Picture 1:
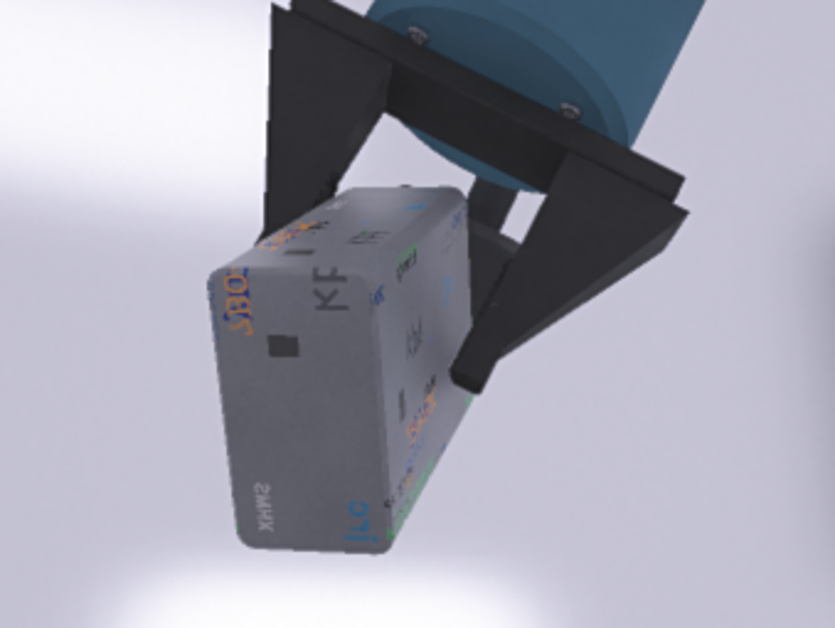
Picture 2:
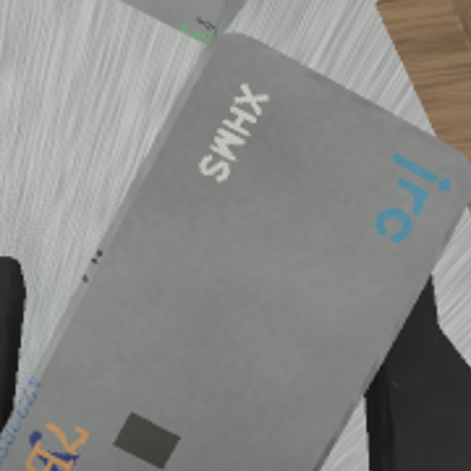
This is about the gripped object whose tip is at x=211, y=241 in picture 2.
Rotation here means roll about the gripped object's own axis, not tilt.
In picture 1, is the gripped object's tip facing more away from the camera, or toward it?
Toward
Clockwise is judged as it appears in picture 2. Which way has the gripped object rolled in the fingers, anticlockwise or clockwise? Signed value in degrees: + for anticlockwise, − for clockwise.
-27.3
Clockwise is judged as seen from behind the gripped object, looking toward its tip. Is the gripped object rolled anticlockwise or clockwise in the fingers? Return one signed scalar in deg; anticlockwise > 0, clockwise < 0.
-27.3
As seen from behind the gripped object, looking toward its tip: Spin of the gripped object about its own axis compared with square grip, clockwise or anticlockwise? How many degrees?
27.3 degrees clockwise
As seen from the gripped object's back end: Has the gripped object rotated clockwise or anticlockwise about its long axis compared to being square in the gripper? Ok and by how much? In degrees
27.3 degrees clockwise
